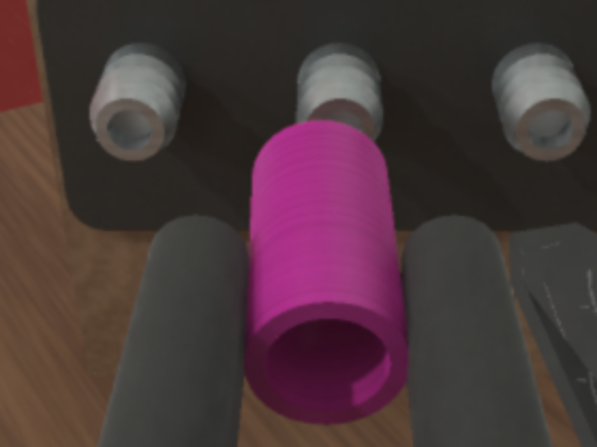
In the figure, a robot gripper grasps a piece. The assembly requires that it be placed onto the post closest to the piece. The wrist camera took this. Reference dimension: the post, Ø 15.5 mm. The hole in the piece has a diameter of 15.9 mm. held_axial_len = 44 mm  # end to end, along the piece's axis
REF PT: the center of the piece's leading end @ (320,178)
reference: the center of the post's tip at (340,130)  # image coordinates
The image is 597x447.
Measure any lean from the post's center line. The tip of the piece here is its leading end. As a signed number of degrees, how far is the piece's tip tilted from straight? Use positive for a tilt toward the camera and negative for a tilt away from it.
+3°

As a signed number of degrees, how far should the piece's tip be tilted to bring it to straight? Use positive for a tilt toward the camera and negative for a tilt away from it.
-3°

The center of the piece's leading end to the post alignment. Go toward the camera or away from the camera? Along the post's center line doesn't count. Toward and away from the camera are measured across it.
Away
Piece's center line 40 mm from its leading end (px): (326,347)
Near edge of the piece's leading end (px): (319,119)
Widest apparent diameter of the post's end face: 69 px
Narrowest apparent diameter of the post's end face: 62 px
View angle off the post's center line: 27°
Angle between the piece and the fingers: 6°

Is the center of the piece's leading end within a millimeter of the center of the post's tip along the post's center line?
No
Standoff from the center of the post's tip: 21.6 mm
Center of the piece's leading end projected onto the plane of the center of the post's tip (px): (320,117)
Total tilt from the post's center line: 4°
